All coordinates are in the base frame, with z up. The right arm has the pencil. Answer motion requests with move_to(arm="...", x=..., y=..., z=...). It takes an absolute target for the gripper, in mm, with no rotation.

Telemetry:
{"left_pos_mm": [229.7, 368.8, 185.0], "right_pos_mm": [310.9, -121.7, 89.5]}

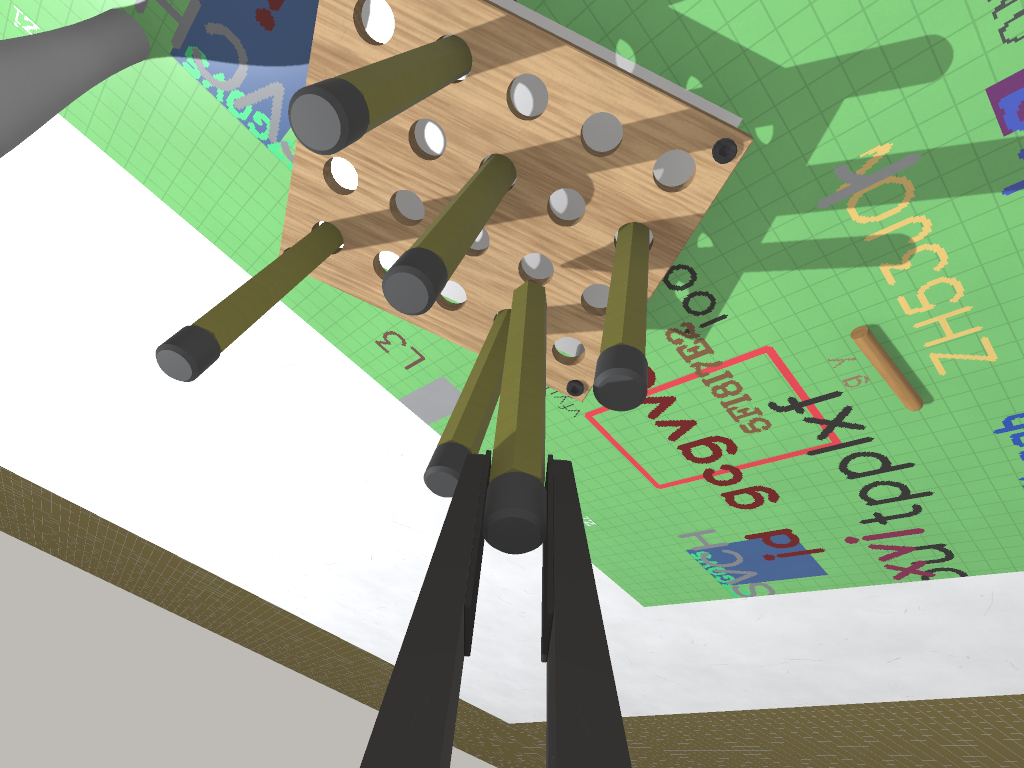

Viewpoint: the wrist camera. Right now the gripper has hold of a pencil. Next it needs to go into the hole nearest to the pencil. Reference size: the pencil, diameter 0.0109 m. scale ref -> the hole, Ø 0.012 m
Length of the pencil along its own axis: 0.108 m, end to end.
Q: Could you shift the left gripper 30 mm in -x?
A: move_to(arm="left", x=199.7, y=368.8, z=185.0)
